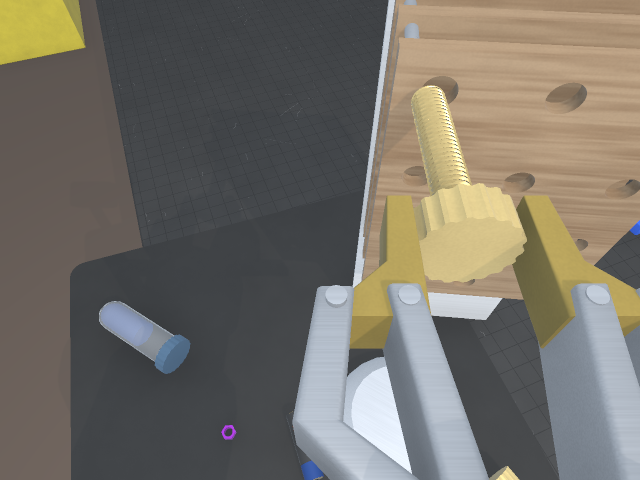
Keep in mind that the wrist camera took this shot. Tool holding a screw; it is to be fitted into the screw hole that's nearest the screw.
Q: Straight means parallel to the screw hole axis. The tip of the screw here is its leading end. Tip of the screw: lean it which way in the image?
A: Right

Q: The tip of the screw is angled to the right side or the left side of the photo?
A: It is angled to the left side.

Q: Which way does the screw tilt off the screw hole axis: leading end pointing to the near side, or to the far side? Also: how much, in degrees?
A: 1.5° to the far side

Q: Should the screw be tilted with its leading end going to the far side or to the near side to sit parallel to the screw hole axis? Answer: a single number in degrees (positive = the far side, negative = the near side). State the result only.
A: -1.5

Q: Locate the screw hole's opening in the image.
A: x=439, y=92

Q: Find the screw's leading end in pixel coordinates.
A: x=427, y=99

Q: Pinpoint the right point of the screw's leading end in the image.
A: x=444, y=95

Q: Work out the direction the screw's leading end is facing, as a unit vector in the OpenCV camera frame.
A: [0.00, -0.79, 0.61]

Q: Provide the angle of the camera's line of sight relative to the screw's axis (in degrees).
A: 36.6

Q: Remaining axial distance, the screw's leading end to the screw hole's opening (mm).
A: 2.6 mm

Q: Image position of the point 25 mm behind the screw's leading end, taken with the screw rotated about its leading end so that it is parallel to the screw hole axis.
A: x=431, y=149

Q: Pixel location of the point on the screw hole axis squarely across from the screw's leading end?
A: x=439, y=97

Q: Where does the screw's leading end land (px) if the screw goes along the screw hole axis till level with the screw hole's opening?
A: x=427, y=94
